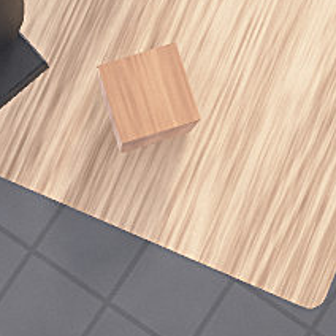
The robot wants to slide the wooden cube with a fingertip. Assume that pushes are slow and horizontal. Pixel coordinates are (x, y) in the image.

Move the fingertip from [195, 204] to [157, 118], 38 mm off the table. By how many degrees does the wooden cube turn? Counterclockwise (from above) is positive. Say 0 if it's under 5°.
0
